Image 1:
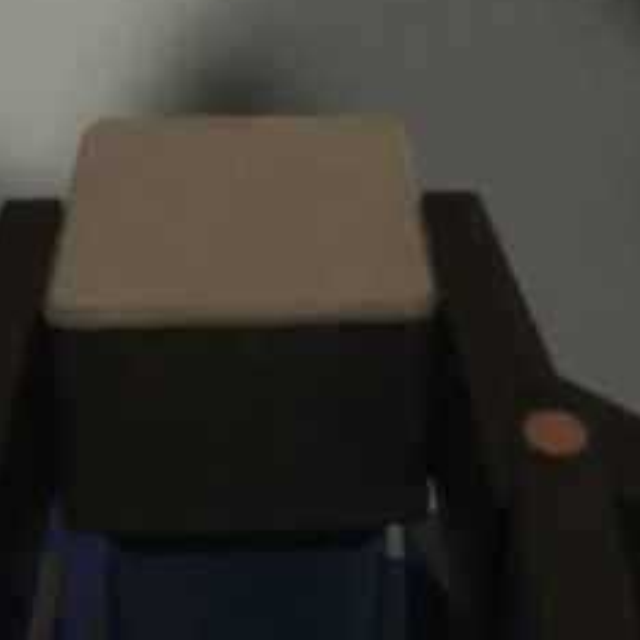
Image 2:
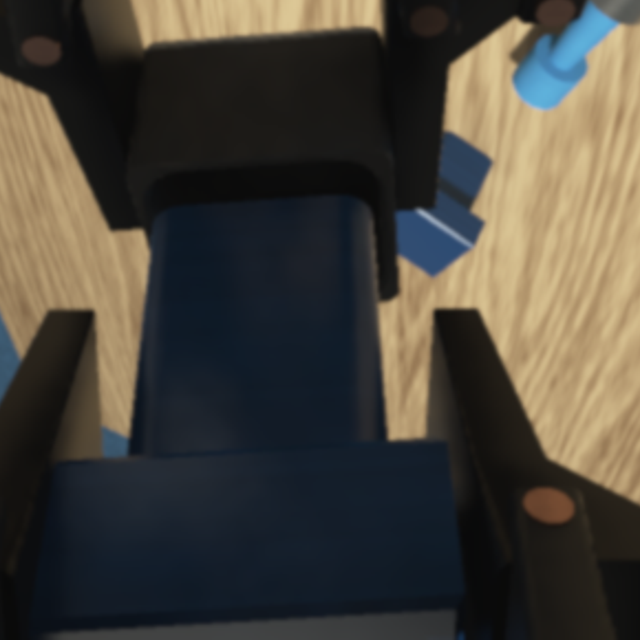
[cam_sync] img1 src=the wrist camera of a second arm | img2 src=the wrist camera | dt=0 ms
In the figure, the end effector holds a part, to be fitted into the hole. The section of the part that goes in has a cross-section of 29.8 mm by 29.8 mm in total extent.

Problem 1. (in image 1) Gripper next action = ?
It's lined up and straight, so guide it straight in.

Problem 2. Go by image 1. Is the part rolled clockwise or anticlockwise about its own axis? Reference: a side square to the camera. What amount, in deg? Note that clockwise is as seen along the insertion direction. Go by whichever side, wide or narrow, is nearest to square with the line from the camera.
0.8° anticlockwise

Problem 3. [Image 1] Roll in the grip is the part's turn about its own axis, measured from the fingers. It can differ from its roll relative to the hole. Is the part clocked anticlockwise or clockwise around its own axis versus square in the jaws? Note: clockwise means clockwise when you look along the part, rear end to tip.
anticlockwise
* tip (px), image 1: (246, 446)
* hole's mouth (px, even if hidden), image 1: (246, 403)
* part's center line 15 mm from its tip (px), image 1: (247, 550)
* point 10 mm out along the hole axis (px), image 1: (246, 475)
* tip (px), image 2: (270, 266)
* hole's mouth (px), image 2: (272, 240)
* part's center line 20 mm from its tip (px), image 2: (269, 394)
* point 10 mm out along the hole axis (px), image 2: (271, 298)
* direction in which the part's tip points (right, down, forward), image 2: [-0.03, -0.69, 0.72]
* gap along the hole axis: 5.1 mm
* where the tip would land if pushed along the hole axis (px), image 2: (271, 237)
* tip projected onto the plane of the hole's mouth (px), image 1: (245, 408)
